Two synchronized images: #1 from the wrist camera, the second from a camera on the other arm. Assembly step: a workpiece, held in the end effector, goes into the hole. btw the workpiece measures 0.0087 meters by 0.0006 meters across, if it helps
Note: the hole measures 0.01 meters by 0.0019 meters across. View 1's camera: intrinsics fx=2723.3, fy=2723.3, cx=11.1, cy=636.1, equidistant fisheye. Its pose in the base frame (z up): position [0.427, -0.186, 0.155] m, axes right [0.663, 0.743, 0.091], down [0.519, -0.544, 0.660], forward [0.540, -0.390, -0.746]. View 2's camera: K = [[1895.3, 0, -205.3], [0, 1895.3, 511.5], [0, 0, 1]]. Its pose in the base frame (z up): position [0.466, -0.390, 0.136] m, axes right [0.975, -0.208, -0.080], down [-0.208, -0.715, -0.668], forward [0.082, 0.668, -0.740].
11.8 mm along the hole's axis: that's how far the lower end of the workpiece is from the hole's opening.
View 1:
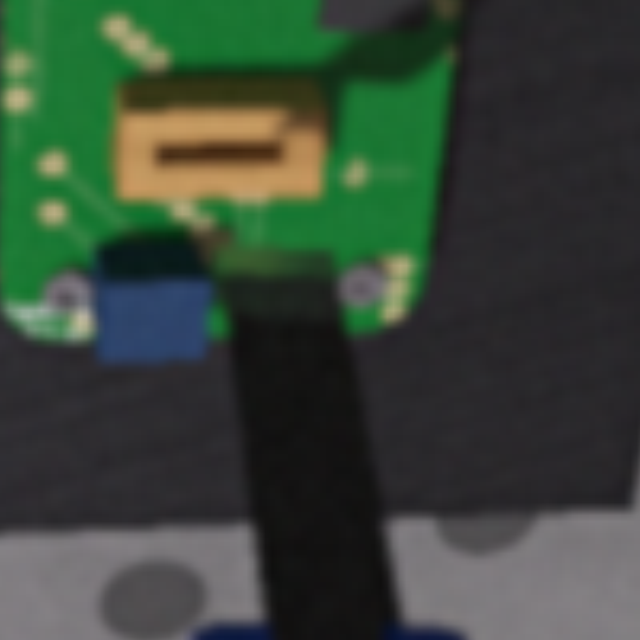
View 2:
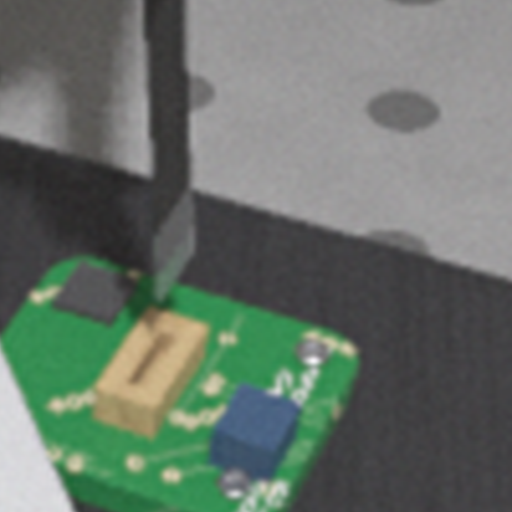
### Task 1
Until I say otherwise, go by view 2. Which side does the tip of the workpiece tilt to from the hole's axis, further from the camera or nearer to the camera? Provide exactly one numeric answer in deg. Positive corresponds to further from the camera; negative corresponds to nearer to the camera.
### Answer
4

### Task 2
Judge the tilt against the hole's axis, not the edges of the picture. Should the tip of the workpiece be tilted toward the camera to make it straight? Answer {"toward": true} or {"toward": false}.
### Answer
{"toward": true}

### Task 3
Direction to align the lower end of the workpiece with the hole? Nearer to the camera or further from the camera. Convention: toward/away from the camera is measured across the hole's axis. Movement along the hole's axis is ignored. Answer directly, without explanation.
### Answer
Nearer

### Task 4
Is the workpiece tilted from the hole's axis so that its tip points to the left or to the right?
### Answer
Right

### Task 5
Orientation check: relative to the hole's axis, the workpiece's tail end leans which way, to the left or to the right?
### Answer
Left
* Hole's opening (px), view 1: (222, 154)
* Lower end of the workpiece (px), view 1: (275, 251)
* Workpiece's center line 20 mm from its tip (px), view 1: (298, 397)
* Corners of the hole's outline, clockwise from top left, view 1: (159, 145), (287, 142), (285, 164), (157, 166)
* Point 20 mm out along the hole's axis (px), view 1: (265, 300)
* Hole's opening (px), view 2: (152, 356)
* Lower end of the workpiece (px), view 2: (176, 274)
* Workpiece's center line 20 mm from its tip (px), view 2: (170, 140)
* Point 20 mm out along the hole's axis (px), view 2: (162, 226)
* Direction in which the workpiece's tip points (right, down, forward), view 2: [0.18, 0.62, 0.76]
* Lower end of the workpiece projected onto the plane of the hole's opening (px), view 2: (169, 348)
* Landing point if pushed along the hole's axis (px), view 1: (249, 167)
